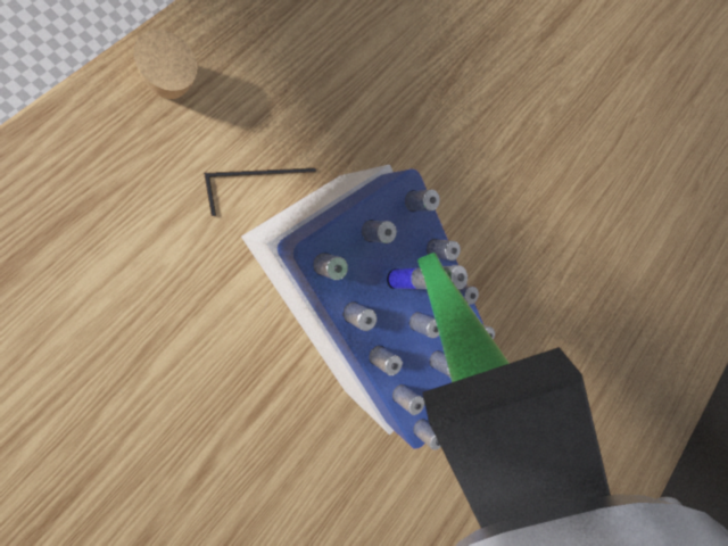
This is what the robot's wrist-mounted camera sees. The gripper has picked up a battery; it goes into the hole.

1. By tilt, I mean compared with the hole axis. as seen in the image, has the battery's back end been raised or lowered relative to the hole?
it's been raised.

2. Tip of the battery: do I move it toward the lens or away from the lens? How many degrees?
Away from the lens, 2°

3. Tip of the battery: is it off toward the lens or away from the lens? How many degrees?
Toward the lens, 2°
